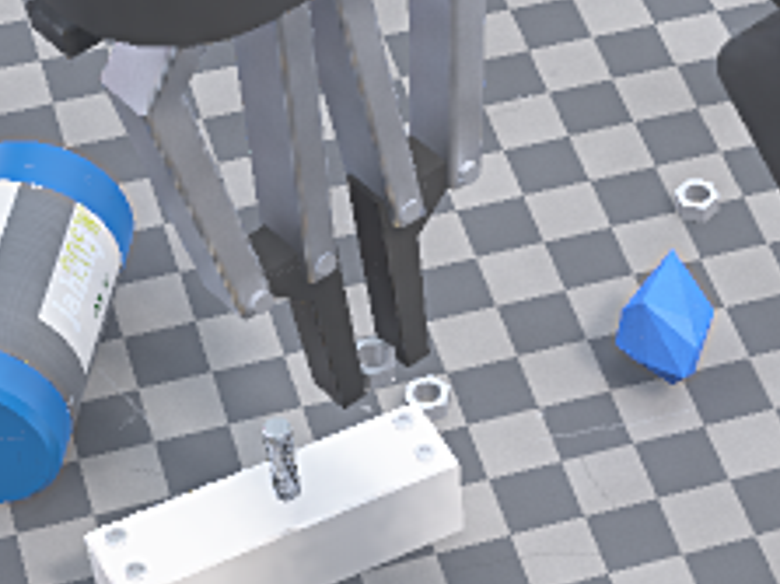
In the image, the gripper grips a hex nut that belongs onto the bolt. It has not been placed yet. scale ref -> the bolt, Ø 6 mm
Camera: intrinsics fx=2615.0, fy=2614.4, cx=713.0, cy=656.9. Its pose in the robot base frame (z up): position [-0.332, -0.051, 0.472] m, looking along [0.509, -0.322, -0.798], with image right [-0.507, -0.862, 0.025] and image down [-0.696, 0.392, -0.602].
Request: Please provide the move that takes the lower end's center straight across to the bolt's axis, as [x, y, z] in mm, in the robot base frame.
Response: [7.2, 19.8, 0.0]
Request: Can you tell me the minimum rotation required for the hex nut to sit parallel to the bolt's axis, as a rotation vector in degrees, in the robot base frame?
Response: [-5, 2, 0]
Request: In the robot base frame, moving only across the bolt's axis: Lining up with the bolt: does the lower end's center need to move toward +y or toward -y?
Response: +y
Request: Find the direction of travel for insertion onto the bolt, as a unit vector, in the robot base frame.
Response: [0.00, 0.00, -1.00]
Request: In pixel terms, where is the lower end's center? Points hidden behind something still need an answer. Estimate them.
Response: (371, 372)
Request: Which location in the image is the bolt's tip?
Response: (276, 426)
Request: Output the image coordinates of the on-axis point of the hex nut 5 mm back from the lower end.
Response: (371, 355)
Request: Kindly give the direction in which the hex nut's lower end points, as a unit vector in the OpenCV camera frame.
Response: [-0.11, 0.61, 0.79]
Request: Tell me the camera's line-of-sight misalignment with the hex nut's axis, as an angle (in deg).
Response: 44
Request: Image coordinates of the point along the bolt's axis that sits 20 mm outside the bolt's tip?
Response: (265, 360)
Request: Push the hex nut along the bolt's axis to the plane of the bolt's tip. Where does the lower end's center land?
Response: (376, 414)
